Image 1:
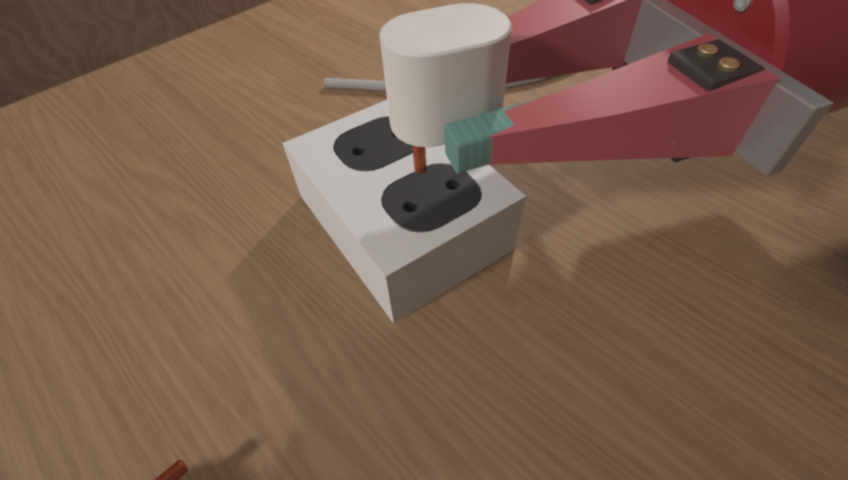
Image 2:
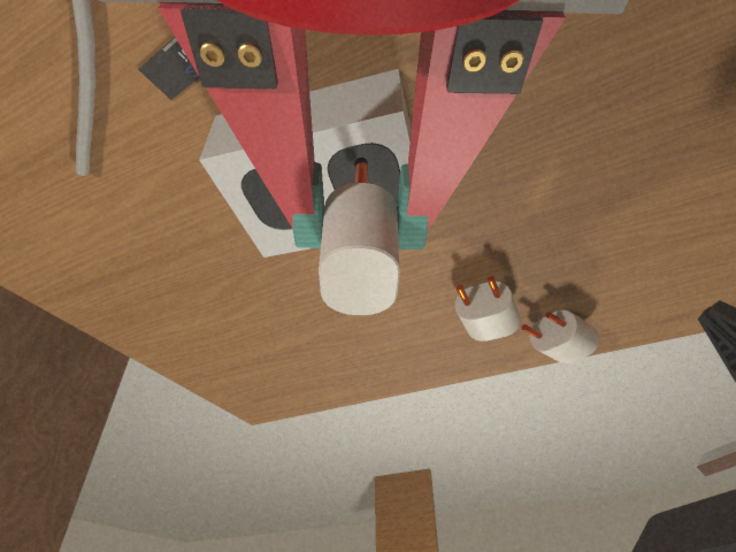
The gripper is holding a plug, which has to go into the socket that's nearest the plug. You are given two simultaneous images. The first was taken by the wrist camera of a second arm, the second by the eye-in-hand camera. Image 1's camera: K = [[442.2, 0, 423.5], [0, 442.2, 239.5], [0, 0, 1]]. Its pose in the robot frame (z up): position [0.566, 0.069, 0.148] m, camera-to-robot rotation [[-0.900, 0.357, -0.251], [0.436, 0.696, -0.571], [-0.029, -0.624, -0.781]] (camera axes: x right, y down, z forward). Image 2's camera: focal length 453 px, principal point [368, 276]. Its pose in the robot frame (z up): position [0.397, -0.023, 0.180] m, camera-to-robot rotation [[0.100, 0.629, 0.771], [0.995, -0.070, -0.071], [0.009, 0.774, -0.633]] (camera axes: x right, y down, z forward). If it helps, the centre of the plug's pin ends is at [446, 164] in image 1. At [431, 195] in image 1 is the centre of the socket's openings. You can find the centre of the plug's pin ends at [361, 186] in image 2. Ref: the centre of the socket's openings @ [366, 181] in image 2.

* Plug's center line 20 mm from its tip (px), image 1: [446, 115]
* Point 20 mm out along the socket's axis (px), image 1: [430, 152]
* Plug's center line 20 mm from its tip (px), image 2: [360, 223]
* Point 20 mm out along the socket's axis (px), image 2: [367, 214]
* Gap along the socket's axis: 11.1 mm
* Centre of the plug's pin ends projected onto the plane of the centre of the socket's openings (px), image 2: [361, 168]
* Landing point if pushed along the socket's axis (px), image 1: [445, 186]

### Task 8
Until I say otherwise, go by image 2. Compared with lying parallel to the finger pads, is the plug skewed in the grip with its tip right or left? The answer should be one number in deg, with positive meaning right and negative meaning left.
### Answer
1

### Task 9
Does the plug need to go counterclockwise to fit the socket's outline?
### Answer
Yes

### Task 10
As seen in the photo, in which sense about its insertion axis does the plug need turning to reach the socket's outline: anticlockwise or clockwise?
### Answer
anticlockwise

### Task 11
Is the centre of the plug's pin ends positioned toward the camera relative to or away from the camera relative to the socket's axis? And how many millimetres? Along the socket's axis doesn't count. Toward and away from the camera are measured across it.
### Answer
6.4 mm toward

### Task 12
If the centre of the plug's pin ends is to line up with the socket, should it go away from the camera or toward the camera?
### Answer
Away

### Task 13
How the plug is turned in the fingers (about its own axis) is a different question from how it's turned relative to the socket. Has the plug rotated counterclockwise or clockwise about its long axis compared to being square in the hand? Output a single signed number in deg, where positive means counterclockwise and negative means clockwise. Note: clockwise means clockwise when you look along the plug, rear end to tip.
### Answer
0

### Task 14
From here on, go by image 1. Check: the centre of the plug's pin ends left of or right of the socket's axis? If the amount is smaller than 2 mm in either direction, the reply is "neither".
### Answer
Right

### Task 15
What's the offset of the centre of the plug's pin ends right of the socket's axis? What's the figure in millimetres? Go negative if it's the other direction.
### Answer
5.2

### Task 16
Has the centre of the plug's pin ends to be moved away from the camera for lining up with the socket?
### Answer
No

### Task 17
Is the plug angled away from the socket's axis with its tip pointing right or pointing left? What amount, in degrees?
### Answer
1° right
